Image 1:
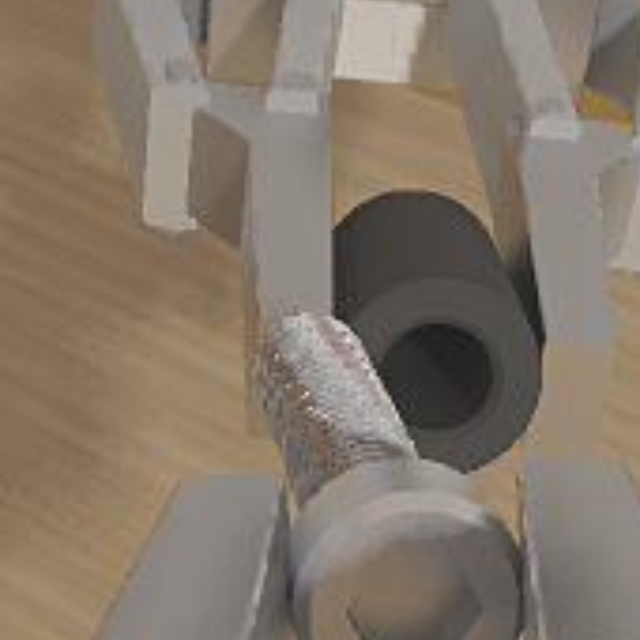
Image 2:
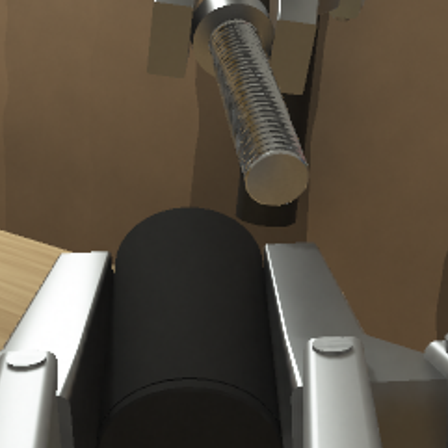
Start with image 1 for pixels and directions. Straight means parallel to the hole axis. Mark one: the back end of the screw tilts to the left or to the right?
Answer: right
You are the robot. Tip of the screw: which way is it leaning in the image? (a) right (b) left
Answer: b
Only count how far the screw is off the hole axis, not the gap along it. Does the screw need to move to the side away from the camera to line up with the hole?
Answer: Yes
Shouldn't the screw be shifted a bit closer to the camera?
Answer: No
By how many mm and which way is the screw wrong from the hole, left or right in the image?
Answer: 14 mm left
